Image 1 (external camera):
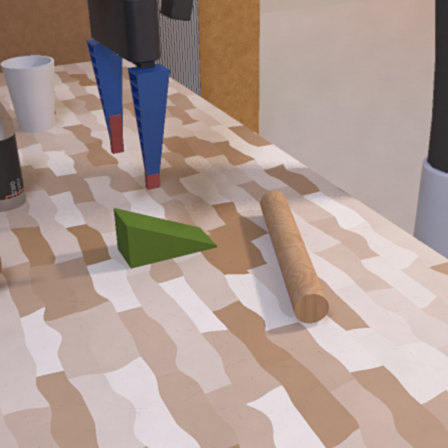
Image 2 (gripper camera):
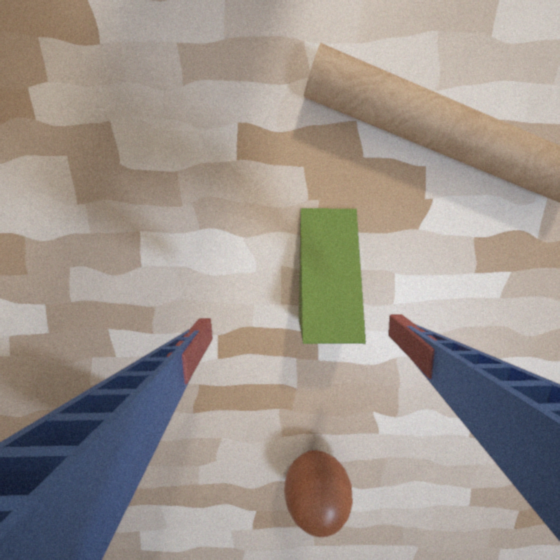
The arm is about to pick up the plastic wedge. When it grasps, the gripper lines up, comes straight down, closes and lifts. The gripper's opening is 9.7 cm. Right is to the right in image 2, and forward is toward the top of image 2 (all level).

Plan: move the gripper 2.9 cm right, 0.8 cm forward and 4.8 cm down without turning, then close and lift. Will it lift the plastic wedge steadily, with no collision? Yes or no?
No
